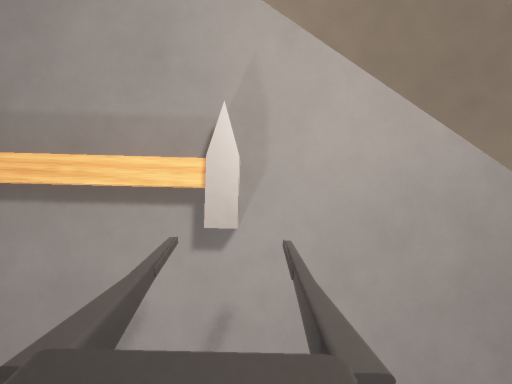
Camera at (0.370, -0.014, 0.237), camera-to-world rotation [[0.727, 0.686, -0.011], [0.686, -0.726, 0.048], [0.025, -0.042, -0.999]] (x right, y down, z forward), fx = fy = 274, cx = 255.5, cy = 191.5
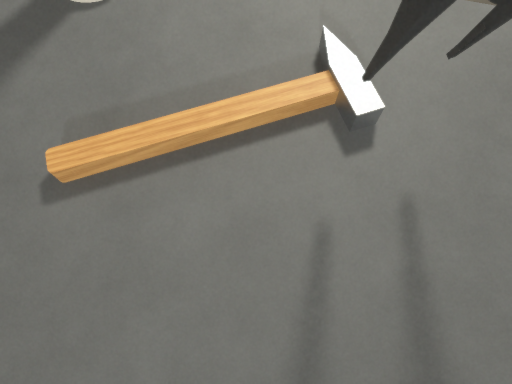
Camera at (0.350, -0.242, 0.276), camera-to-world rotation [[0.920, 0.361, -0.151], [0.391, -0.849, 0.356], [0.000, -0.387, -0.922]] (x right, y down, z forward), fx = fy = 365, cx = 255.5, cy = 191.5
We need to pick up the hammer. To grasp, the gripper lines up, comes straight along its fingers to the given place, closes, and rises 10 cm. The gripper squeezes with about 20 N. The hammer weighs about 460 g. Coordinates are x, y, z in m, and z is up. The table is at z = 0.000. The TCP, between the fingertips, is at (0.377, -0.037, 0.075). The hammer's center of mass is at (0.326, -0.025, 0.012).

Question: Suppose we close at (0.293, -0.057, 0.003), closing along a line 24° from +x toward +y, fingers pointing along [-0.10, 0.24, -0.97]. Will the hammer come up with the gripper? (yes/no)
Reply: no
